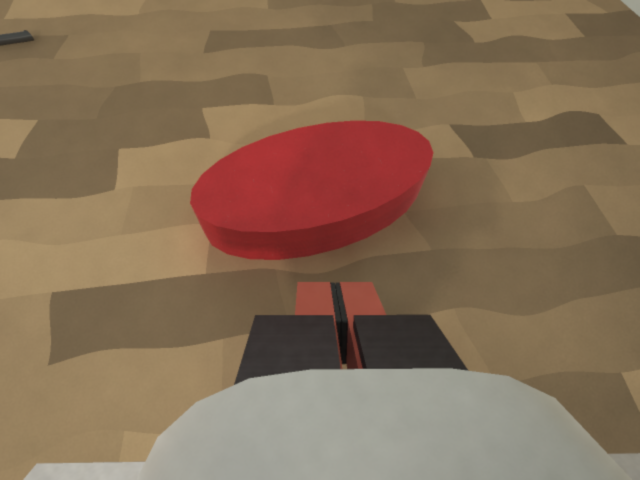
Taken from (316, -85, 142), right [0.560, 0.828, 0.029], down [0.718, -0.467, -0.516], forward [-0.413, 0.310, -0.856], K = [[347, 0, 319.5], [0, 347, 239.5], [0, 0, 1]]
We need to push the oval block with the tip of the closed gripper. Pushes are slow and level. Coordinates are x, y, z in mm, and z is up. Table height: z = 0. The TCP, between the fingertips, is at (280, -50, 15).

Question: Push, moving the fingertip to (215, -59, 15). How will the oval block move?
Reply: It slides, and turns clockwise by about 35° (seen from above).
